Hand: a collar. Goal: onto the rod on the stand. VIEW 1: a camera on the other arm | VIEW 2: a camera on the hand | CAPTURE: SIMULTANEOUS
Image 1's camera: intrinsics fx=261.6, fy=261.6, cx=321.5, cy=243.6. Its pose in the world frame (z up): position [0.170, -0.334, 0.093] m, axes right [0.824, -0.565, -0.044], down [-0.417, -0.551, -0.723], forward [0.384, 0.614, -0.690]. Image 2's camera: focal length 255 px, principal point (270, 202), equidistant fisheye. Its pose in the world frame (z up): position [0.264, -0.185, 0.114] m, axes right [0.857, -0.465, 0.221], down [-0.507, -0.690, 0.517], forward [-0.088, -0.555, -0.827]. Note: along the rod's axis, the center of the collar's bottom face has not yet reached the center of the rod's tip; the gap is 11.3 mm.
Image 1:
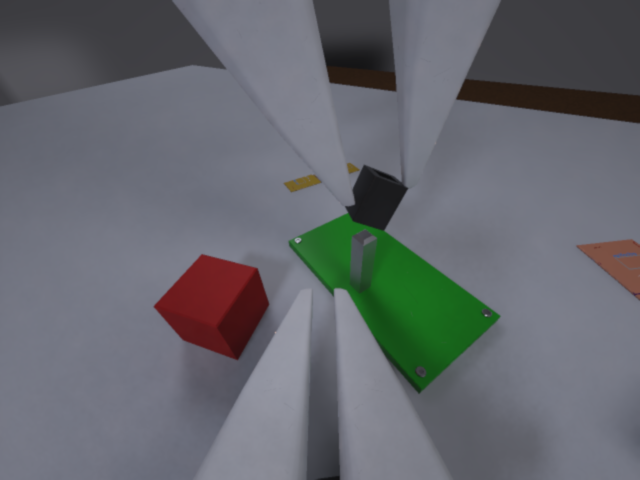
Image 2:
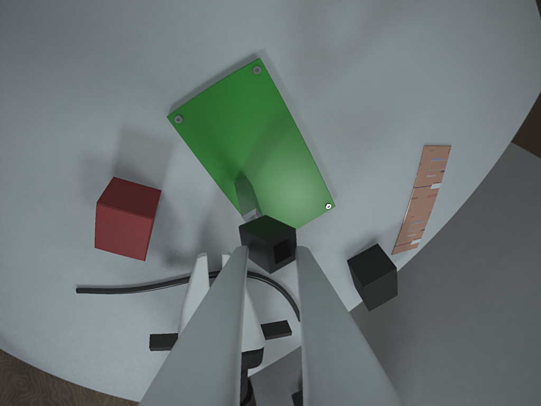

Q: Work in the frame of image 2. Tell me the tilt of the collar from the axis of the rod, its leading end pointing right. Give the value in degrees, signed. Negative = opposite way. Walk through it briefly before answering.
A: Leading end at (254, 234)
20 mm back along its center line: (280, 249)
If it were straight, that would be at (262, 262)
The difference has a component of 20.9 px right
At about 2.28 px/mm, that's 20.9 / 2.28 = 9.2 mm
Its rear end leans asin(9.2 / 20) = 27° that way, so its leading end points left
Final answer: -27

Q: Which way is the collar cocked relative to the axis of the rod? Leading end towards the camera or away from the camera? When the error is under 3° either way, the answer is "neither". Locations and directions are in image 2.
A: away

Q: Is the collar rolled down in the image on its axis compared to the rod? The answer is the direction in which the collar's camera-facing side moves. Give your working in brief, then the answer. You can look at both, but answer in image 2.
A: Across its leading end, its midline runs from (240, 241) to (267, 228)
Matched to the rod, that would run from (243, 247) to (265, 222)
So it's rolled about 28° up in the image
Final answer: no
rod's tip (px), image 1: (364, 234)
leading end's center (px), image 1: (363, 218)
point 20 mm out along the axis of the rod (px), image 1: (367, 201)
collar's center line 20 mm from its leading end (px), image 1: (383, 179)
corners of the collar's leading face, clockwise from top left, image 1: (343, 205), (373, 215), (384, 231), (352, 221)
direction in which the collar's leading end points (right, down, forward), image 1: [-0.37, 0.81, 0.45]
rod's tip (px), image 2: (253, 220)
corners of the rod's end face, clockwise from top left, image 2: (246, 219), (255, 214), (260, 220), (251, 226)
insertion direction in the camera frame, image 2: [-0.22, -0.52, 0.83]
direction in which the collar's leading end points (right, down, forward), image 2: [-0.62, -0.24, 0.75]
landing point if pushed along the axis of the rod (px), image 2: (250, 221)
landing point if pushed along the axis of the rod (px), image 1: (362, 236)
